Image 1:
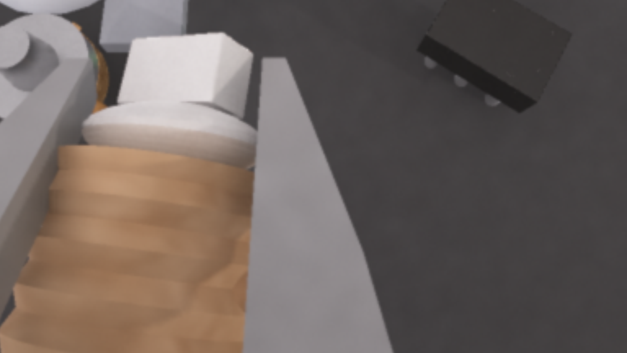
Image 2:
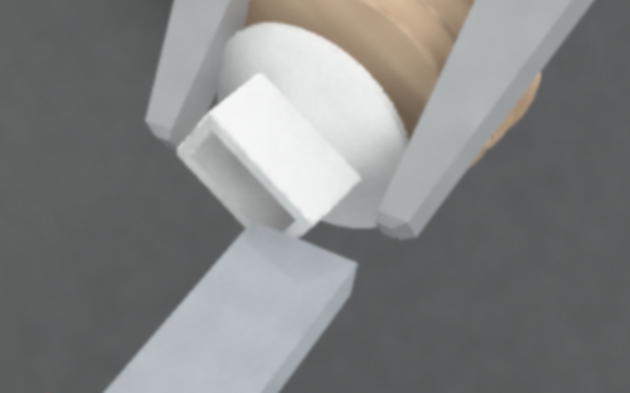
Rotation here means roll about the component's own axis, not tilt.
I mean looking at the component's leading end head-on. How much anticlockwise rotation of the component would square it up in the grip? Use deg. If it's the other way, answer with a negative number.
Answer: 28
